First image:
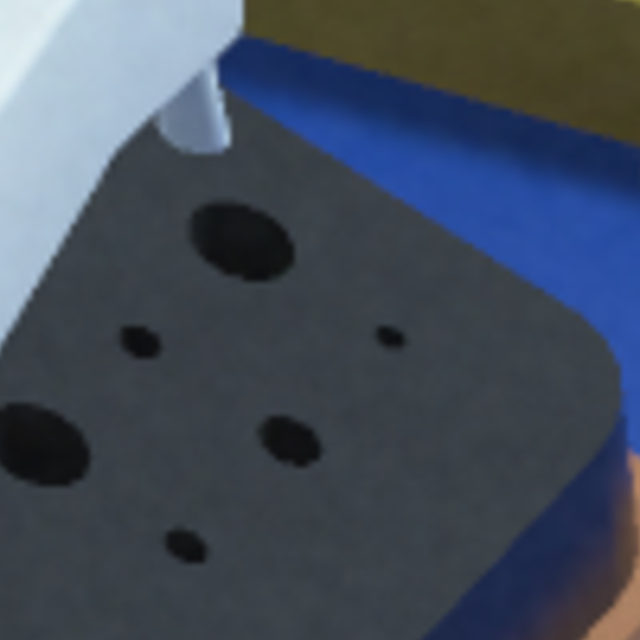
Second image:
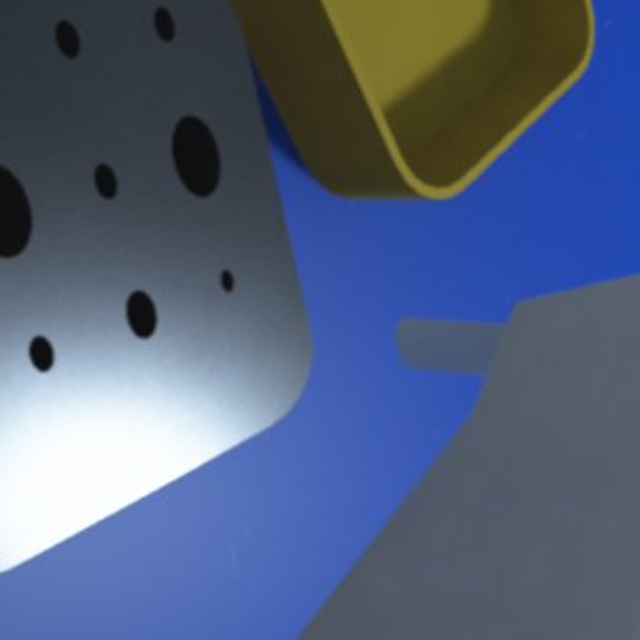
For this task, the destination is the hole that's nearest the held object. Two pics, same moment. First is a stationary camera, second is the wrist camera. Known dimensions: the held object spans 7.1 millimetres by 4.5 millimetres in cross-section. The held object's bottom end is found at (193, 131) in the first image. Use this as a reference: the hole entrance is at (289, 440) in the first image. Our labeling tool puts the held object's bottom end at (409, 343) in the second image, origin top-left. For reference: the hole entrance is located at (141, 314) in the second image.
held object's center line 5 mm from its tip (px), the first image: (185, 97)
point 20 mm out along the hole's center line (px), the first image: (263, 326)
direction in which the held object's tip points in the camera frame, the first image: [0.02, 0.48, 0.88]
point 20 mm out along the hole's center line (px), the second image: (235, 321)
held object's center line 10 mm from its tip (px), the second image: (473, 348)
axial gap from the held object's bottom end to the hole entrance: 54.3 mm
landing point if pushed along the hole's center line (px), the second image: (124, 321)
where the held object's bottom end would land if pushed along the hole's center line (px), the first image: (270, 460)

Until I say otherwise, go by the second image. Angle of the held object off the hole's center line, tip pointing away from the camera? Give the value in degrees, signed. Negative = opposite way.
0

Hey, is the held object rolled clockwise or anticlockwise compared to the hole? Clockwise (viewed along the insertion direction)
anticlockwise

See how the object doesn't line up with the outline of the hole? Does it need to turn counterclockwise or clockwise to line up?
clockwise

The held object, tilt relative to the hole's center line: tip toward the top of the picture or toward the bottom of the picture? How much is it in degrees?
0 deg

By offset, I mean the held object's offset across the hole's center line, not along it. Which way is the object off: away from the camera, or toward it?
toward

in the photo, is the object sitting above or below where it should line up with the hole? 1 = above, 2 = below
2

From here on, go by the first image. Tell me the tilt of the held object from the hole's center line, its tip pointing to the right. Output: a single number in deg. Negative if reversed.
0
